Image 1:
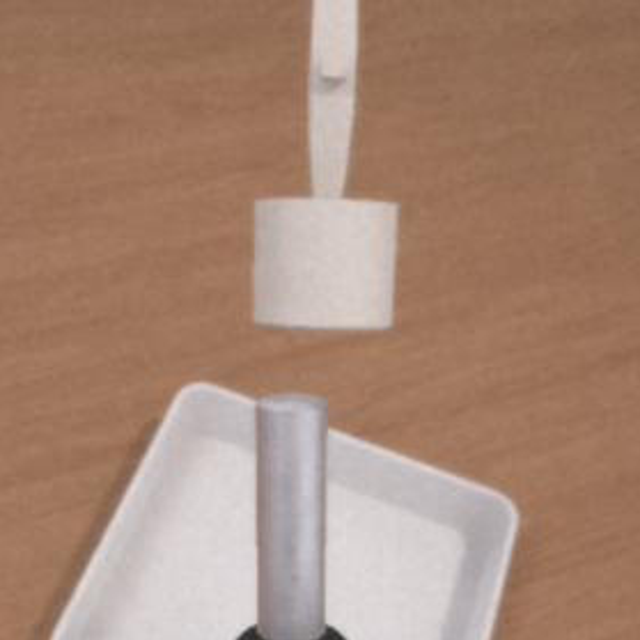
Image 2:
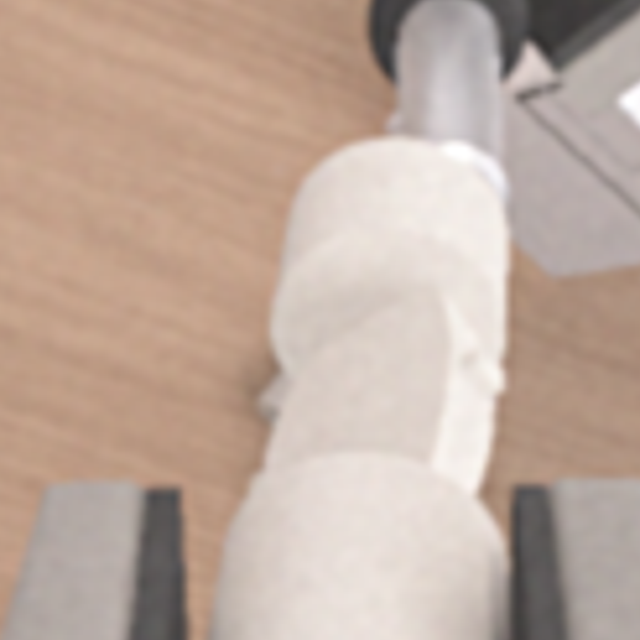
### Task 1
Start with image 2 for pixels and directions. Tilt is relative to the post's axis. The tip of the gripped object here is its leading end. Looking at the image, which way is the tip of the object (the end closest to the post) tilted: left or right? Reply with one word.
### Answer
right

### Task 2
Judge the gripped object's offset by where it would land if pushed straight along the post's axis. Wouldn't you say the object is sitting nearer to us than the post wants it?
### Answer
Yes

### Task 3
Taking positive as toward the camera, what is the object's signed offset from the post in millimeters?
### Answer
+1.1 mm

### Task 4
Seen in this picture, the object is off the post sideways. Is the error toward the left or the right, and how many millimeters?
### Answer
Toward the left, 3.0 mm
